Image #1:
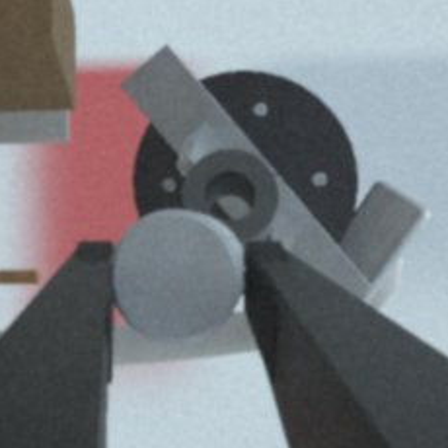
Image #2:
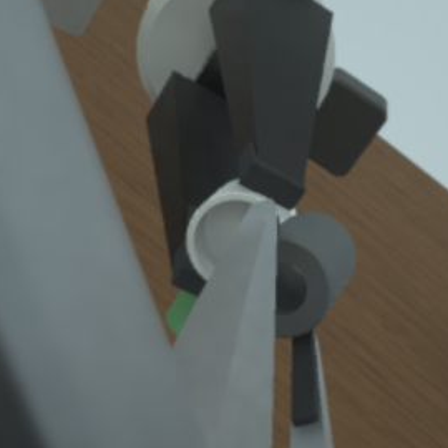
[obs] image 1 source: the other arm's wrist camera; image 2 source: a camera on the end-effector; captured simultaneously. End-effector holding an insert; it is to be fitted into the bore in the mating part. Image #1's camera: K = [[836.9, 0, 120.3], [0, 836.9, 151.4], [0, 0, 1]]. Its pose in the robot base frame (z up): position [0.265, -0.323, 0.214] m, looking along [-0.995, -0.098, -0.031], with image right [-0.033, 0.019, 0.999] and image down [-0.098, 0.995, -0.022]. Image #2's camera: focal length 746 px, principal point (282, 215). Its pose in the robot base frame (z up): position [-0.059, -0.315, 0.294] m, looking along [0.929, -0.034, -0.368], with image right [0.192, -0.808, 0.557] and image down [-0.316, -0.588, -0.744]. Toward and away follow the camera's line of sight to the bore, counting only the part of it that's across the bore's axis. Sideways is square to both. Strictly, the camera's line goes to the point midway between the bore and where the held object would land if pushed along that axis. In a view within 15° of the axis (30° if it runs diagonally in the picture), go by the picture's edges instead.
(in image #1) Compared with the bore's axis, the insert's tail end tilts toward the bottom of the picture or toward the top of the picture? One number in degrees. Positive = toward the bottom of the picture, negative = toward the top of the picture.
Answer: 7.9
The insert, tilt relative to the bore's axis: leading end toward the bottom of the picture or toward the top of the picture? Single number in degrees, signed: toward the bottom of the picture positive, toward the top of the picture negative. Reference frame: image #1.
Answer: -7.9
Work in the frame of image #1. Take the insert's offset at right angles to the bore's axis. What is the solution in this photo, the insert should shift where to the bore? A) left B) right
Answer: A
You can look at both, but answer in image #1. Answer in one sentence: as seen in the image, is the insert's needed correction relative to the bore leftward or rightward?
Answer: Its needed correction is leftward.
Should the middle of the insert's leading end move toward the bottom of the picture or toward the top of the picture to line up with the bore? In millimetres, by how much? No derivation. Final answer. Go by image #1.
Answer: Down, 15.2 mm
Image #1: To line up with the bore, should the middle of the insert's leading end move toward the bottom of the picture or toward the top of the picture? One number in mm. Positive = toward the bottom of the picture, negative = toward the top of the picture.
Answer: 15.2
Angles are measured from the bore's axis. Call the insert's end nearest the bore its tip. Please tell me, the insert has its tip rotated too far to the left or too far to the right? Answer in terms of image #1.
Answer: Too far to the right.
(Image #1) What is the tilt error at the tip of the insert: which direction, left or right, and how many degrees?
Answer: Right, 3.2°
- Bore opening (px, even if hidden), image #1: (188, 270)
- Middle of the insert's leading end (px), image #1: (229, 195)
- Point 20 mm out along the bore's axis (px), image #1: (197, 266)
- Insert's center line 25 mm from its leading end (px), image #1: (230, 214)
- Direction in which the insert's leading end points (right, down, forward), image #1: [-0.13, -0.23, -0.96]
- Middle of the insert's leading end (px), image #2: (312, 255)
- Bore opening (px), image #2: (236, 243)
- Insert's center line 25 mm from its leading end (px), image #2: (284, 283)
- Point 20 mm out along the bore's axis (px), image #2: (220, 266)
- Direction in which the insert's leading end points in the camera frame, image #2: [0.25, -0.16, 0.95]
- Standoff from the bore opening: 2.4 mm
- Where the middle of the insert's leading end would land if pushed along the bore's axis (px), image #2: (312, 252)
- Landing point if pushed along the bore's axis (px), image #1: (229, 194)
